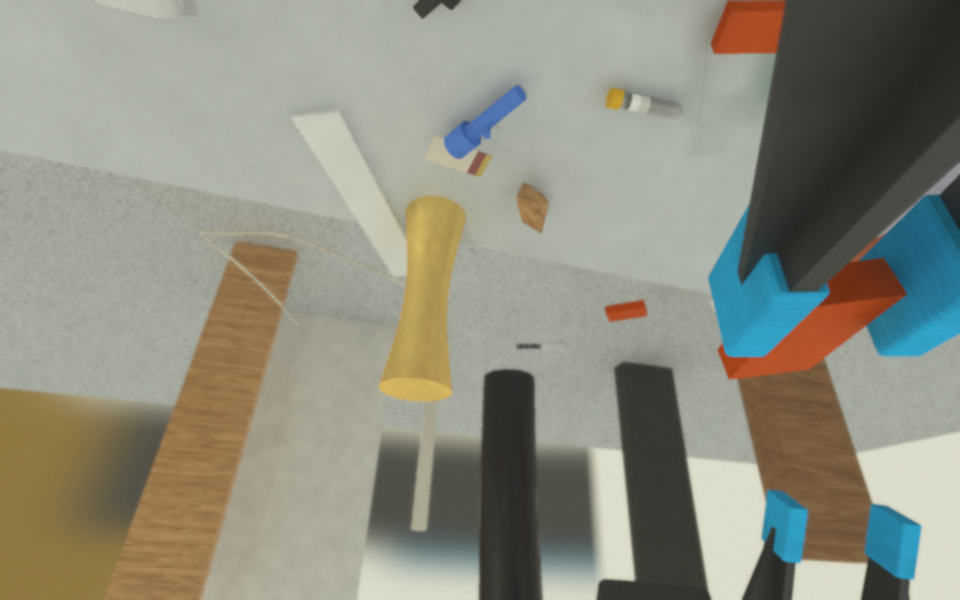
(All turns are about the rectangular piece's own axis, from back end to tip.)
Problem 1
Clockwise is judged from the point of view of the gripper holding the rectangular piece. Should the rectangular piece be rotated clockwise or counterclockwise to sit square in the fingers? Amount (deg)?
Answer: Clockwise, 8°
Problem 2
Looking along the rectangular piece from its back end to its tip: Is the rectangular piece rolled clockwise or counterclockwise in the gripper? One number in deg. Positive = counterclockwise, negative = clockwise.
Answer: 8
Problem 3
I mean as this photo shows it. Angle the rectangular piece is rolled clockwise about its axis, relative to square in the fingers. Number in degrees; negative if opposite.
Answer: -8
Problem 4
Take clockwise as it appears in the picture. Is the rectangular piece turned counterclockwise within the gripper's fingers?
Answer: Yes
